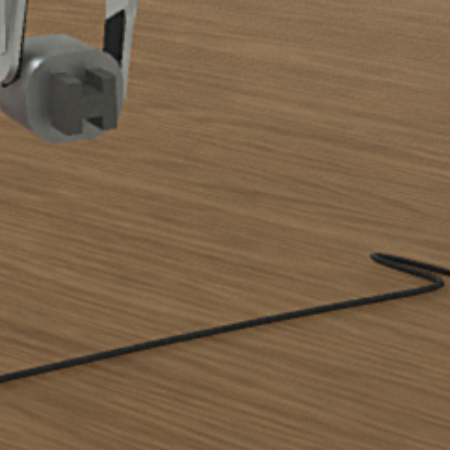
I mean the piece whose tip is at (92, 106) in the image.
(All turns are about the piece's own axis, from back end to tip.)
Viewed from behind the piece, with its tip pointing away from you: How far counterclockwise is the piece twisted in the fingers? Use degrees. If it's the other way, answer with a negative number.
-21

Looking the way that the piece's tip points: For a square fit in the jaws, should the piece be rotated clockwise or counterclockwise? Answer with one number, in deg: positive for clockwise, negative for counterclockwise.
-21

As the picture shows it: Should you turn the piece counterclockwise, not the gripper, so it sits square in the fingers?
No
